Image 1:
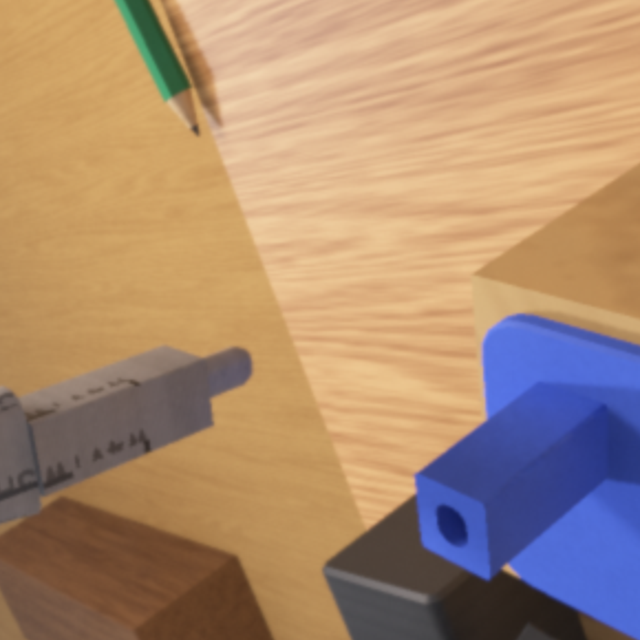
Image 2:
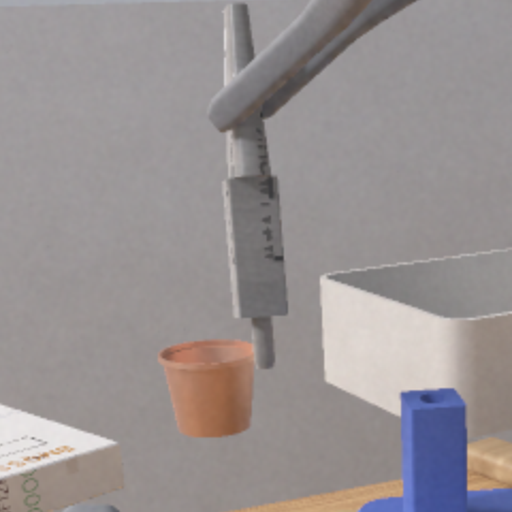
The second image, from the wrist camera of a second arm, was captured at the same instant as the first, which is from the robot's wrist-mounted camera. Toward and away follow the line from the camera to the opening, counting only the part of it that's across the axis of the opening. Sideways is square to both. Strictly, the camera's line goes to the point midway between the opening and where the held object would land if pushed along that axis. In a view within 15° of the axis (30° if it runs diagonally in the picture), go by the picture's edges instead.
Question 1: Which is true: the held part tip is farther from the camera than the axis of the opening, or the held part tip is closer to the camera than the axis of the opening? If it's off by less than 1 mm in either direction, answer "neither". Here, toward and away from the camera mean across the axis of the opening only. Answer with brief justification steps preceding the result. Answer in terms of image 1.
Image 1: tip at [245, 362], opening at [451, 526]
Image 2: tip at [265, 368], opening at [432, 398]
Let g be the gap along the axis, d the offset away from image 1's camera, and s the offset downward in image 1
s ≈ -23.2 mm
In image 1 it looks 4.6 mm out along the axis: 0.83 g + 0.55 d + 0.08 s = 4.6
In image 2 it looks 4.7 mm out along the axis: 0.96 g - 0.23 d - 0.16 s = 4.7
Solving: g = 2.8 mm, d = 7.5 mm
So: farther
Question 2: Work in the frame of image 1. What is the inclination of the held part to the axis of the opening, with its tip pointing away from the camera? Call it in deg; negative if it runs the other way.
7
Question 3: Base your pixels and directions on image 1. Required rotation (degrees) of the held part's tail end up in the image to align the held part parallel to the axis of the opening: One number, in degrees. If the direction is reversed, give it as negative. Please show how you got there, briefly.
Tip at [245, 362]
20 mm back along its center line: [72, 430]
If it were straight, that would be at [81, 466]
The difference has a component of 31.0 px up in the image
At about 11.13 px/mm, that's 31.0 / 11.13 = 2.8 mm
Its tail end leans asin(2.8 / 20) = 8° that way, so its tip points down in the image
So: -8
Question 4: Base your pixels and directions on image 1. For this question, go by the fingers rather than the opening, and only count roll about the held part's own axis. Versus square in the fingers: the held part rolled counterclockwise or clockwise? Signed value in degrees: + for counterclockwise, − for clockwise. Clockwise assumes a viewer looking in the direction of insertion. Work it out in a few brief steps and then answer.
Across its tip, its midline runs from [244, 348] to [246, 376]
Square in the fingers, that would run from [249, 352] to [241, 373]
So it's rolled about 31° counterclockwise
So: 31
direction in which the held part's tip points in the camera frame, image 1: [0.81, -0.31, 0.49]
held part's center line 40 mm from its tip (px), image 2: [240, 65]
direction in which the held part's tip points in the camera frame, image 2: [0.06, 0.98, 0.21]
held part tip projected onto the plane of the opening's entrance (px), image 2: [266, 386]
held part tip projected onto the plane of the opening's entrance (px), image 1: [265, 350]
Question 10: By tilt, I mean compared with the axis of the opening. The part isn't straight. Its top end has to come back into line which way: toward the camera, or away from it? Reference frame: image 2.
toward
